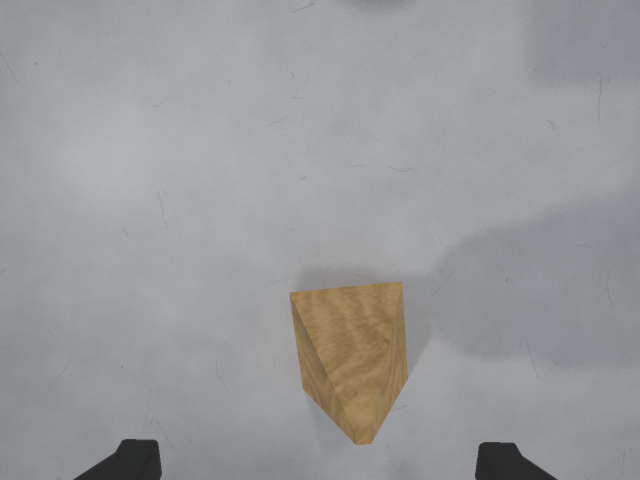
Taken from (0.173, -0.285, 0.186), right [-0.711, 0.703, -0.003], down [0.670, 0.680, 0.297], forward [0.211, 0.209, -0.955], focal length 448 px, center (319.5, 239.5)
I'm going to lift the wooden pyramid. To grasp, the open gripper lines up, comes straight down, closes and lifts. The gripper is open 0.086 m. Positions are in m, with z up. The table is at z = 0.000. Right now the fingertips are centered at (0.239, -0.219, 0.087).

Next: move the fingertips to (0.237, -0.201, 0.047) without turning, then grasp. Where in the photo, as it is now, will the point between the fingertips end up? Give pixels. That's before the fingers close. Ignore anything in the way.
(359, 401)

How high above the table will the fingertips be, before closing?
0.047 m

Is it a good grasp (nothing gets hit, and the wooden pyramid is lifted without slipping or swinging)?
Yes

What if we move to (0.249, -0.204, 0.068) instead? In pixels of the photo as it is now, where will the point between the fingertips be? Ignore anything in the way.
(332, 456)

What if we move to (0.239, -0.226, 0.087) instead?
(302, 442)

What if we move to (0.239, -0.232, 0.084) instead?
(287, 424)

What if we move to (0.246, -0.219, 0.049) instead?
(306, 387)
